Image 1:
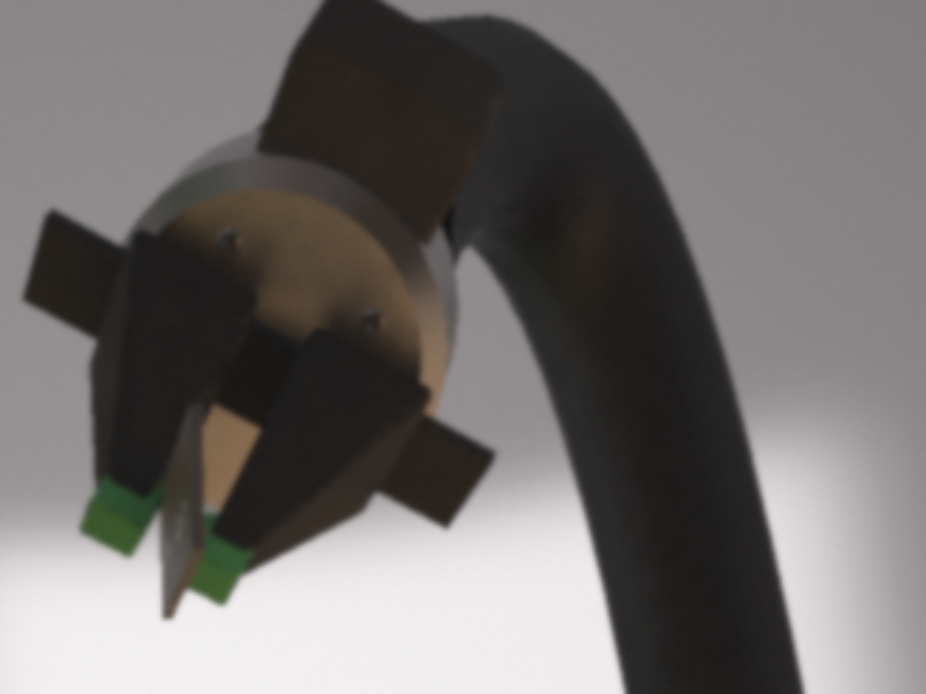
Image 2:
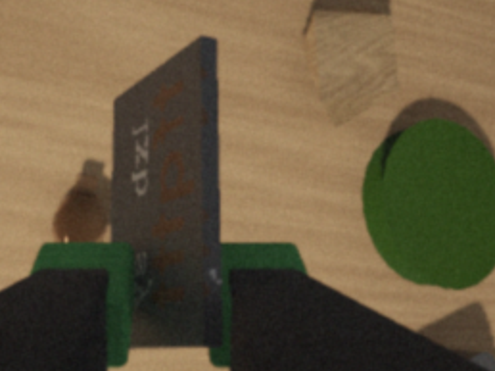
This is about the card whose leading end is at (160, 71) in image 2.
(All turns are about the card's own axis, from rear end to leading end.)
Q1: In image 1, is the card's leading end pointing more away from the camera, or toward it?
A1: toward
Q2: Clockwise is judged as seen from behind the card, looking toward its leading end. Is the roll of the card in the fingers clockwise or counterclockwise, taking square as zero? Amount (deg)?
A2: 27 degrees clockwise
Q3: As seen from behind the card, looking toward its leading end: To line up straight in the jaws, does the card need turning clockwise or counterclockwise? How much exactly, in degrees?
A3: 27 degrees counterclockwise
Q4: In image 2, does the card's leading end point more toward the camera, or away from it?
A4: away
